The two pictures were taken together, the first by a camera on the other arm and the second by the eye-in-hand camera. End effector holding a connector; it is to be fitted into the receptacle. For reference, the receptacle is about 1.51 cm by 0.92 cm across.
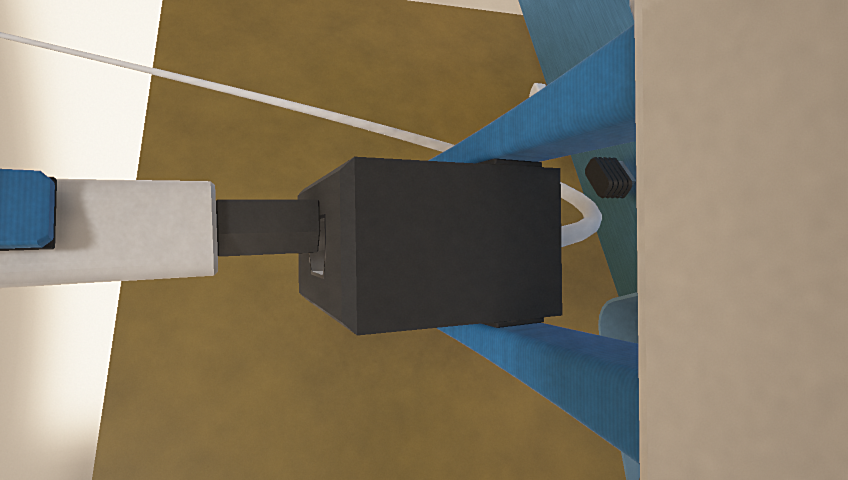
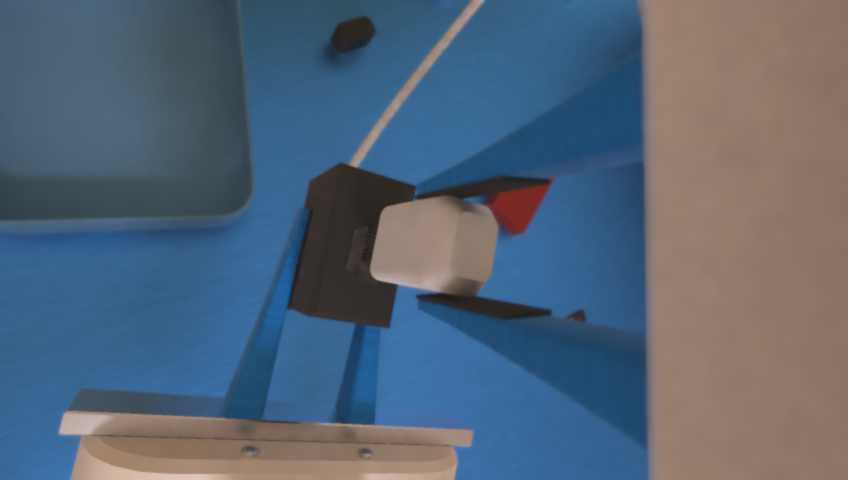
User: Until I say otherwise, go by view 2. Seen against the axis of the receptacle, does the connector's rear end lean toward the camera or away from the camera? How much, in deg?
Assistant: 1 degree toward
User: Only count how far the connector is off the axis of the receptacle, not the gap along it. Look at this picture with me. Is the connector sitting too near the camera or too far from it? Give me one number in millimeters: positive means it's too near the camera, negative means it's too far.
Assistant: -3.9 mm
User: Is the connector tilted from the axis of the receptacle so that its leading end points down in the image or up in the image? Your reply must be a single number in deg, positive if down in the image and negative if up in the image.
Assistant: -1
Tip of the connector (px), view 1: (311, 227)
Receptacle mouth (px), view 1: (316, 246)
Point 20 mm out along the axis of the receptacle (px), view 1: (187, 249)
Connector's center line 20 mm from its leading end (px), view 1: (185, 230)
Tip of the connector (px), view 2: (378, 246)
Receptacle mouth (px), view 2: (365, 253)
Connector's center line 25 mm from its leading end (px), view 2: (416, 246)
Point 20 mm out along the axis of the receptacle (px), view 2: (394, 252)
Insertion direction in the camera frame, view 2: [-0.46, 0.03, 0.89]
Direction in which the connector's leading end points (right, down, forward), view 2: [-0.44, 0.01, 0.90]
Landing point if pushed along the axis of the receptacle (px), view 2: (378, 246)
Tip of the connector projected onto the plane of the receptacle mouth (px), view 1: (313, 227)
